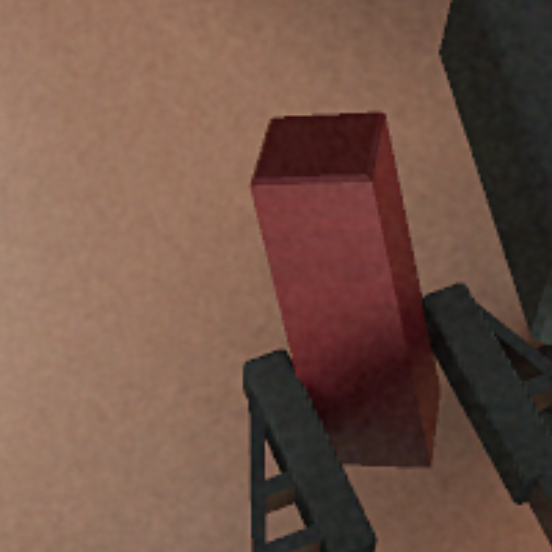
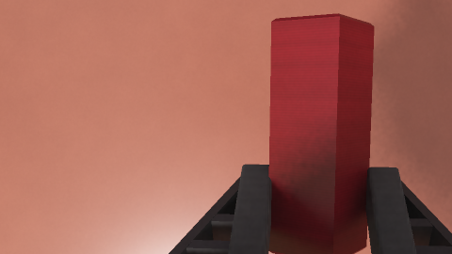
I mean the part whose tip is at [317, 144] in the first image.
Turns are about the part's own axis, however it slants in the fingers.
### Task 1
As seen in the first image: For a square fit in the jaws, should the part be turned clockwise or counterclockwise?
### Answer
Counterclockwise
